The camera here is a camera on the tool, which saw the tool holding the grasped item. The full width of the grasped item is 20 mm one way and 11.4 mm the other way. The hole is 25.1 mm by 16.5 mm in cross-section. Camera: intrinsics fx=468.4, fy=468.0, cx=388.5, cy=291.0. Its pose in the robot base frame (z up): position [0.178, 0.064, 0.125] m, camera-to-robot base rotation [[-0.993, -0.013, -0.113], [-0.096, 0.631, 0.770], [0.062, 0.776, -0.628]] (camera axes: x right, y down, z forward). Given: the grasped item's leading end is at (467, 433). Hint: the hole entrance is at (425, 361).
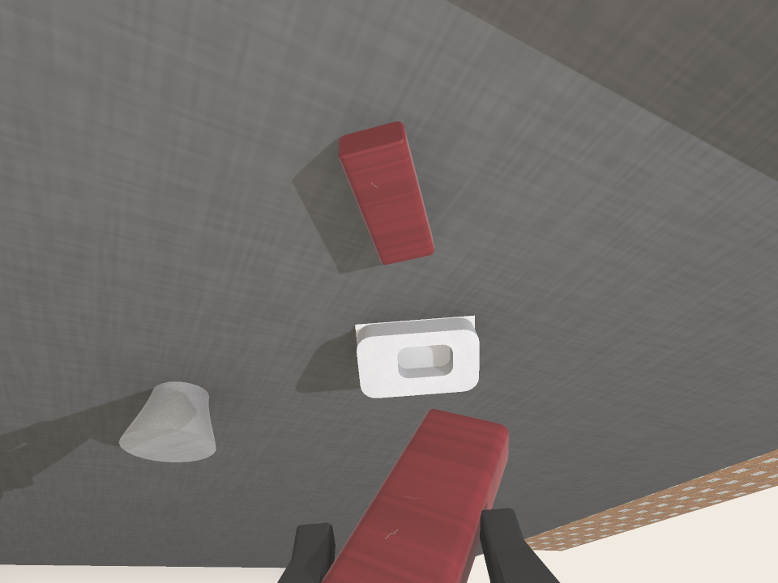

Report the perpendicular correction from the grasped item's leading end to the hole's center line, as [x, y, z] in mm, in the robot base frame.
[-3.1, 33.4, 17.5]
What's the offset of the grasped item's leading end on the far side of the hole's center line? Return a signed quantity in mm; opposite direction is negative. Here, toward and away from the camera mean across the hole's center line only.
-37.0
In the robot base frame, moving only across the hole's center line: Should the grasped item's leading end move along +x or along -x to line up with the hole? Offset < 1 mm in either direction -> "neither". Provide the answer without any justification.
-x
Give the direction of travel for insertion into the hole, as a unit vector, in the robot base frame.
[-0.06, 0.46, -0.89]
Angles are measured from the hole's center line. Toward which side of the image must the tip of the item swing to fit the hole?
Left
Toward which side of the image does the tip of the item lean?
Right
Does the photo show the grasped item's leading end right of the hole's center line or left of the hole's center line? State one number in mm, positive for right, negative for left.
7.7
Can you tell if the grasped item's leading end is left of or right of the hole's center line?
right
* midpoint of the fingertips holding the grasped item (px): (406, 528)
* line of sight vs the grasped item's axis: 42°
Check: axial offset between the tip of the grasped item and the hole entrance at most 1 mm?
no
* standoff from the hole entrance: 92.8 mm
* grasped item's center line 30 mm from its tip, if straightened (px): (498, 545)
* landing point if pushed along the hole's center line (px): (425, 285)
